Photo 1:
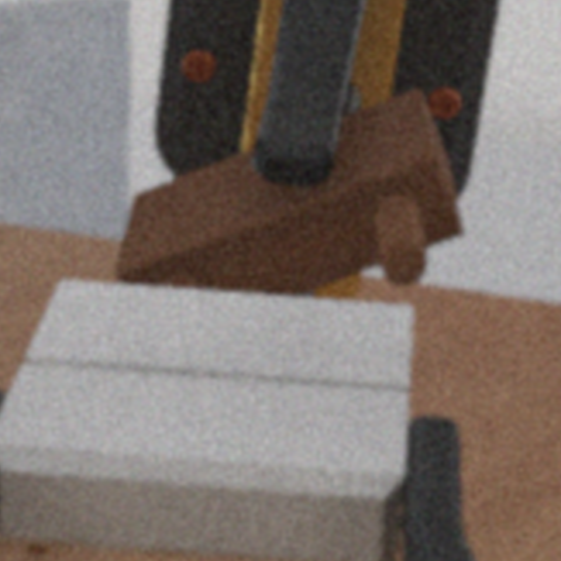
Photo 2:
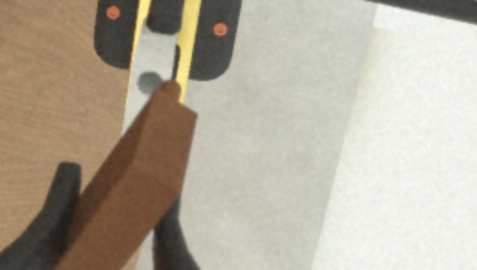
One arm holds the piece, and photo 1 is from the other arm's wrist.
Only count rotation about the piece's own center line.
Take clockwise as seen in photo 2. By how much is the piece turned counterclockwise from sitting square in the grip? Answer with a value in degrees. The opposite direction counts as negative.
-29
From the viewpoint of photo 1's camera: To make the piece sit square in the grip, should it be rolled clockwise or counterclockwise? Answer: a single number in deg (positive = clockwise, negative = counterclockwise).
29
